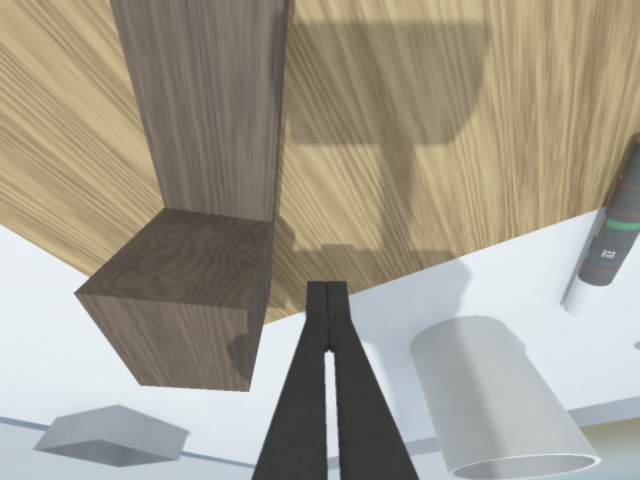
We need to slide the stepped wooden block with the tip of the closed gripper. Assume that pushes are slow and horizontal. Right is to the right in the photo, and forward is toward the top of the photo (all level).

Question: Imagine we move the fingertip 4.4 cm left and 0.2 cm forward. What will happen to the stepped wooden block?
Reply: It slides along with almost no turn.
